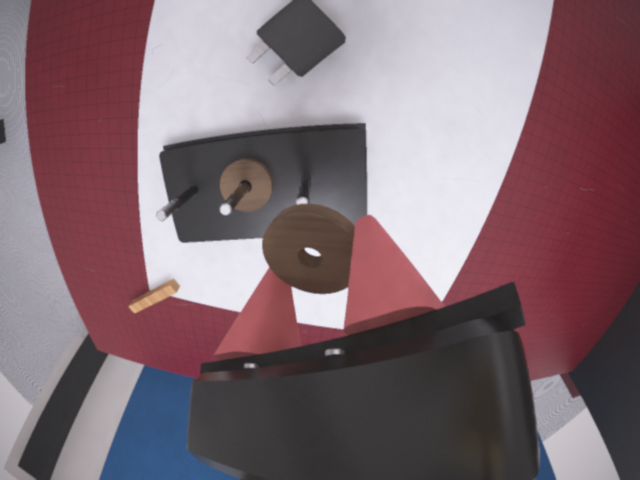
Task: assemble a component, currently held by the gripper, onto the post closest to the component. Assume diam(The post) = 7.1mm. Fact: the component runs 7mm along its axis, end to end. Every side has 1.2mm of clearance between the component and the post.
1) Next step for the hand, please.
Tilt the component's tail end 13° to the right and 13° nearer to the camera, pivoting on its leading end. Move the component 7 mm to the left. Then slide it straight on.
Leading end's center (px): (315, 246)
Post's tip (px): (302, 204)
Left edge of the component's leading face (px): (269, 235)
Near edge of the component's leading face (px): (317, 203)
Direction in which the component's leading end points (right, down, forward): [0.25, -0.58, 0.77]
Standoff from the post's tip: 46 mm
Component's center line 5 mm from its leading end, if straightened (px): (314, 252)
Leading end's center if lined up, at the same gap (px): (296, 243)
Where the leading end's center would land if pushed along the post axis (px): (315, 206)
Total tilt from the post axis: 18°
